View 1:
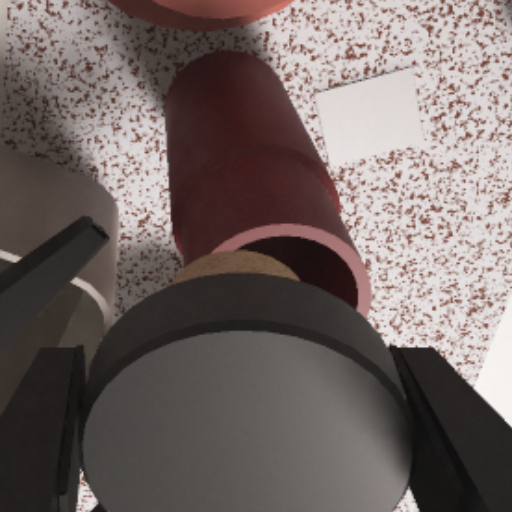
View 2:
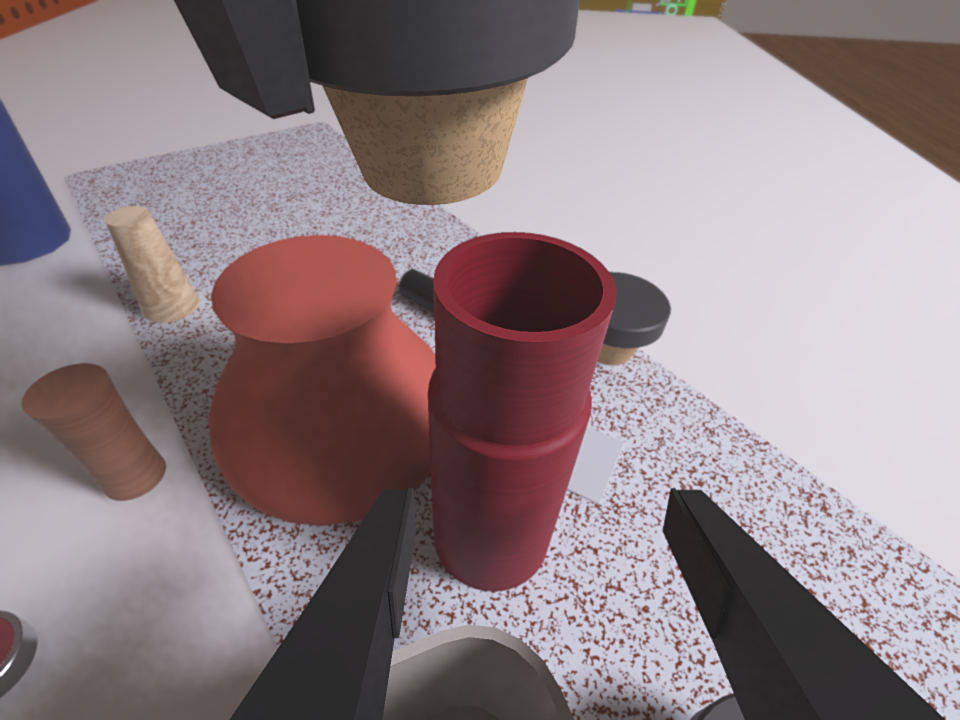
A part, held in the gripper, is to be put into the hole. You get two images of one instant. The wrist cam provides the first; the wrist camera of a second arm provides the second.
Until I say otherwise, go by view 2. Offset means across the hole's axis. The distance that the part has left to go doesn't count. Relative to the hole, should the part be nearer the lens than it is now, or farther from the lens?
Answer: Nearer
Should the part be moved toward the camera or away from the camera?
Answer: toward the camera
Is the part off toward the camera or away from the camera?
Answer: away from the camera
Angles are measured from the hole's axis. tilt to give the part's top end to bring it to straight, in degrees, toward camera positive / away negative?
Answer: -4°
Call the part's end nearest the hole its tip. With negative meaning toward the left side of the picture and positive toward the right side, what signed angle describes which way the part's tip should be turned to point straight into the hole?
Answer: -3°
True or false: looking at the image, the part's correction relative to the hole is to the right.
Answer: True
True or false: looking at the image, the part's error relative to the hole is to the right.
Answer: False
